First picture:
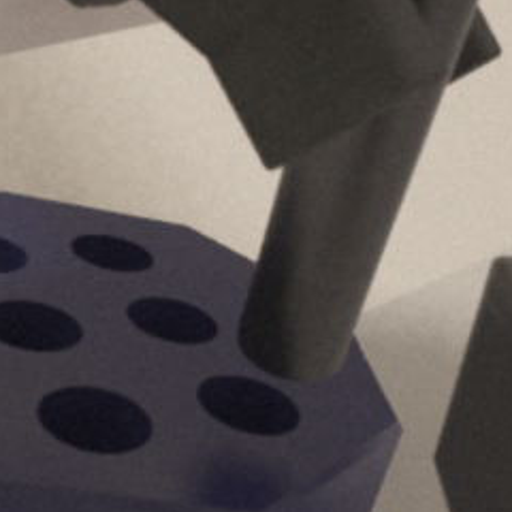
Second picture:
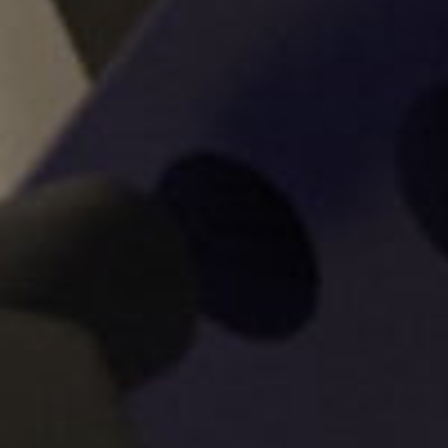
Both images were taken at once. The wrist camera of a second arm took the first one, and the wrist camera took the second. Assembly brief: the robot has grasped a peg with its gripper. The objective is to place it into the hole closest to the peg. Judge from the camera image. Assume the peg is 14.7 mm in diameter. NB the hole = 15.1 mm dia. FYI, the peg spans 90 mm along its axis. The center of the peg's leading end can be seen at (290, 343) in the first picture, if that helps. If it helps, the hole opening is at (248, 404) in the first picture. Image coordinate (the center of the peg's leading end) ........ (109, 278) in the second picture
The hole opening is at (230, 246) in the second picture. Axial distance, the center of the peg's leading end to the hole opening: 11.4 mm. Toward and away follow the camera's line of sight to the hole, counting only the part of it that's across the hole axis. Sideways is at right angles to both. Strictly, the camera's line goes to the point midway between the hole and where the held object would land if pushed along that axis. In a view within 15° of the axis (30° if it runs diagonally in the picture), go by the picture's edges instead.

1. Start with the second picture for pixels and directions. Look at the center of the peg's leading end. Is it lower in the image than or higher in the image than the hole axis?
Higher

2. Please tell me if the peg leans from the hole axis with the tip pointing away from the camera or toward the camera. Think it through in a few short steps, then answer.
If it were straight, the peg would be seen about 48° from end-on
It's seen about 38° from end-on
Its rear end leans 48 - 38 = 10° toward the camera, so its tip points away from the camera
Answer: Away
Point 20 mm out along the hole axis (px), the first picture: (287, 278)
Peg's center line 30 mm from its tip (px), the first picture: (352, 152)
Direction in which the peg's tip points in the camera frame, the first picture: [-0.18, 0.77, 0.61]
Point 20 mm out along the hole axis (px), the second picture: (64, 368)
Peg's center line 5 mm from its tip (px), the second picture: (68, 294)
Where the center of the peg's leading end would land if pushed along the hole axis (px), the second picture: (200, 215)
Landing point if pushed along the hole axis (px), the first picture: (267, 414)
